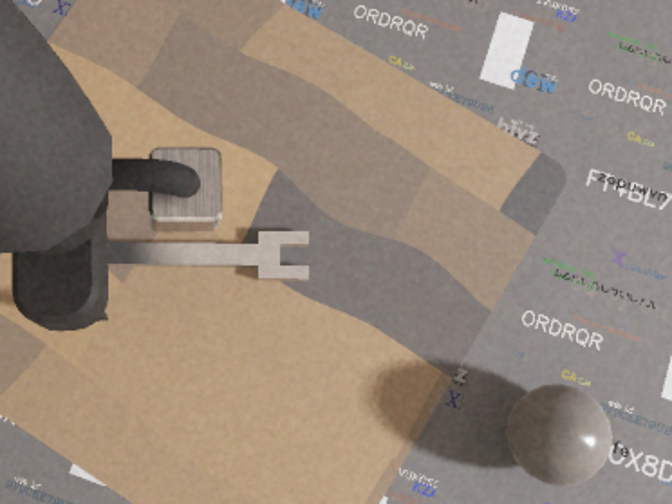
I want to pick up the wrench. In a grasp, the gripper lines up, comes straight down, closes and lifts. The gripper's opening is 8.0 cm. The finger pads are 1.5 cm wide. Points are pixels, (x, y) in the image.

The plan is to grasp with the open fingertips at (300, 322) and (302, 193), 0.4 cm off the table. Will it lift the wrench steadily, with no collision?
Yes.
